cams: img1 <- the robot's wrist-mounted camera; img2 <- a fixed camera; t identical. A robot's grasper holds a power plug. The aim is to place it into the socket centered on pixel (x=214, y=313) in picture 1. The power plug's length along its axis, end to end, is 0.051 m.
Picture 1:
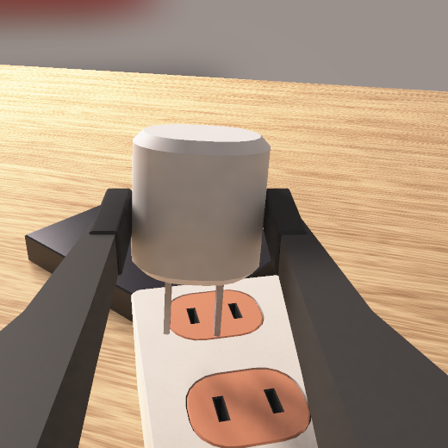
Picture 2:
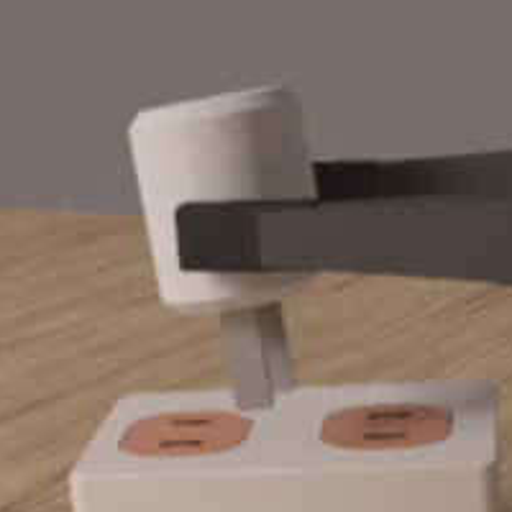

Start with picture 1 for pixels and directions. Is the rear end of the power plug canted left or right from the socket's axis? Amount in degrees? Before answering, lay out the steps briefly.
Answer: Tip at (191, 329)
50 mm back along its center line: (202, 135)
If it were straight, that would be at (190, 141)
The difference has a component of 11.2 px right
At about 4.55 px/mm, that's 11.2 / 4.55 = 2.5 mm
Its rear end leans asin(2.5 / 50) = 3° that way, so its tip points left
Final answer: Right, 3 deg

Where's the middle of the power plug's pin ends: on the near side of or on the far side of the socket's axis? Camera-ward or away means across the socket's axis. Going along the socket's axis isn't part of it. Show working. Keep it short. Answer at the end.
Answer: Picture 1: tip at (191, 329), socket at (214, 313)
Picture 2: tip at (267, 401), socket at (186, 432)
Let g be the gap along the axis, d the offset away from picture 1's camera, and s the offset to the right in picture 1
s ≈ -6.1 mm
In picture 1 it looks -4.3 mm out along the axis: 0.8 g + 0.6 d + 0.01 s = -4.3
In picture 2 it looks 14.2 mm across the axis (right is positive): -0.93 d + 0.37 s = 14.2
Solving: g = 8.0 mm, d = -17.7 mm
Final answer: Near side

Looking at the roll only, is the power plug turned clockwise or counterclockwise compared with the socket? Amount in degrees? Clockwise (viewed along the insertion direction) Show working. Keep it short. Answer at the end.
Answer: Across its tip, its midline runs from (164, 328) to (219, 331)
Matched to the socket, that would run from (164, 331) to (218, 328)
So it's rolled about 11° clockwise
Final answer: Clockwise, 11 deg

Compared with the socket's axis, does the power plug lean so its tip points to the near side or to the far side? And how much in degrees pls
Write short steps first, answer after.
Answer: Tip at (191, 329)
50 mm back along its center line: (202, 135)
If it were straight, that would be at (190, 141)
The difference has a component of 8.8 px to the far side
At about 1.37 px/mm, that's 8.8 / 1.37 = 6.4 mm
Its rear end leans asin(6.4 / 50) = 7° that way, so its tip points to the near side
Final answer: Near side, 7 deg

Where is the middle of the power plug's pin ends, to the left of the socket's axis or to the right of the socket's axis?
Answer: Left

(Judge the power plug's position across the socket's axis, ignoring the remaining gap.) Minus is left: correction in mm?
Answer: 6.1 mm

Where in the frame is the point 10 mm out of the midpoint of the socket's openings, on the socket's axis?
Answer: (214, 284)

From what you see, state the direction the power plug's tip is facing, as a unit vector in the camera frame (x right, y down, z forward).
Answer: [-0.05, 0.95, 0.32]

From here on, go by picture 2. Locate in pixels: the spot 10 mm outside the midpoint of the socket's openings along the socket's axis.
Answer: (181, 378)

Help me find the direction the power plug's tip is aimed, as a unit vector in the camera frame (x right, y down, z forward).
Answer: [0.17, 0.95, 0.27]

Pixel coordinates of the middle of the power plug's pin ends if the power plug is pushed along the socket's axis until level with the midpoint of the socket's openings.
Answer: (270, 445)

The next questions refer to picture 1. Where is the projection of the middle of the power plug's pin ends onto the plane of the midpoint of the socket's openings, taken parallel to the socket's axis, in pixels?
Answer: (191, 353)

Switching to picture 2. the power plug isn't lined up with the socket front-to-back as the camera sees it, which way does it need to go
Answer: back, away from the camera

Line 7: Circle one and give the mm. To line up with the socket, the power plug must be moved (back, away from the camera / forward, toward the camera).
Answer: Back, away from the camera, 11.9 mm

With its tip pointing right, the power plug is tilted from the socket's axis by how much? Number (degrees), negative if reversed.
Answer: +6

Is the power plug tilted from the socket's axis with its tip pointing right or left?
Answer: Right
